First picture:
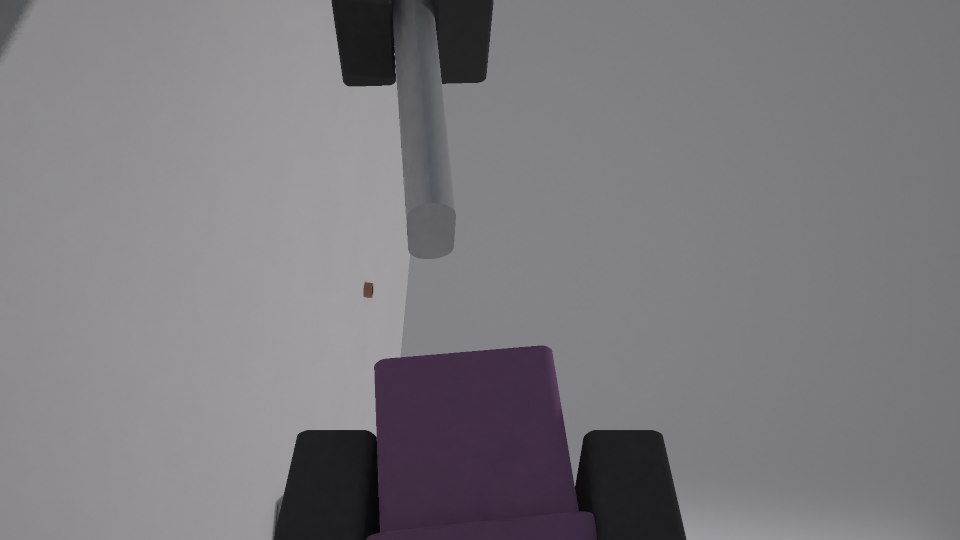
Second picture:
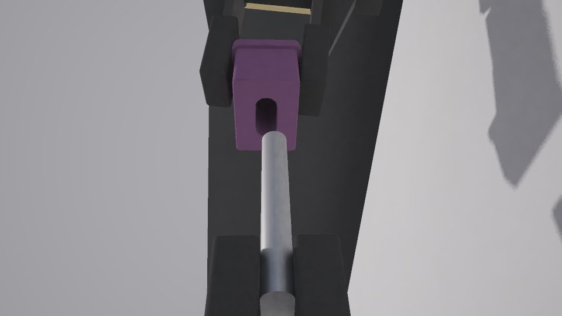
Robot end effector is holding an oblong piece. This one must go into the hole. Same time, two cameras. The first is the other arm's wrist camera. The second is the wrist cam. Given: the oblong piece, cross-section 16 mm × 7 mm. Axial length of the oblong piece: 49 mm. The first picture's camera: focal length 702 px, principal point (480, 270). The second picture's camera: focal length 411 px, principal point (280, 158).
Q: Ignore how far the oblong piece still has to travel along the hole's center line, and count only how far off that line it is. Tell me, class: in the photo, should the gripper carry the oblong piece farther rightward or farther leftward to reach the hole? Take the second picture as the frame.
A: It should carry it farther leftward.
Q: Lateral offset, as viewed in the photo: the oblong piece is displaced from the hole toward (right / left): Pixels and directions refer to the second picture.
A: Right
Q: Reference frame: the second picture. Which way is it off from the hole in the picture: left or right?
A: Right
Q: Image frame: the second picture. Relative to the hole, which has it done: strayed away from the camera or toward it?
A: toward
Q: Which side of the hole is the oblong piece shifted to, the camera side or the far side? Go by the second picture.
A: The camera side, 5 mm.
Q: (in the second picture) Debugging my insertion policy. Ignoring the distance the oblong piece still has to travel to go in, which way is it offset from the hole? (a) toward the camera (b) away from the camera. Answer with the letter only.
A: a
